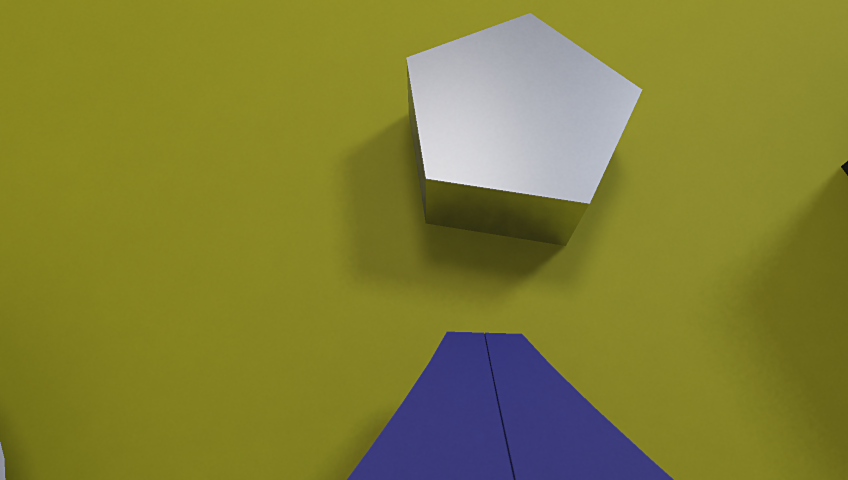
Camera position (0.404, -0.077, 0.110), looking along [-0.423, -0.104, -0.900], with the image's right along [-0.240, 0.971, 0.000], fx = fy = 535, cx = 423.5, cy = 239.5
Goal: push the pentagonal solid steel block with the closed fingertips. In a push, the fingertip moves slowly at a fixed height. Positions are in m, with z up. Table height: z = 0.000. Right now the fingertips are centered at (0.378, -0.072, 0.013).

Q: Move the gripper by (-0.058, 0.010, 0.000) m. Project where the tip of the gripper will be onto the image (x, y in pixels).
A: (575, 117)

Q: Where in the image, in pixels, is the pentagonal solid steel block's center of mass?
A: (511, 131)

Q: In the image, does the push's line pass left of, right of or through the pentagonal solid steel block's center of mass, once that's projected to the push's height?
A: Right of it

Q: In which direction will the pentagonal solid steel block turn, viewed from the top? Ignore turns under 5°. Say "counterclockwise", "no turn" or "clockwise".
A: counterclockwise

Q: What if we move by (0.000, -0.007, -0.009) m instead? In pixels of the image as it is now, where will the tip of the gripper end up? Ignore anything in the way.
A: (441, 353)

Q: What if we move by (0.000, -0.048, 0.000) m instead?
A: (237, 292)

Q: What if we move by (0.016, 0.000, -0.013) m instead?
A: (459, 449)
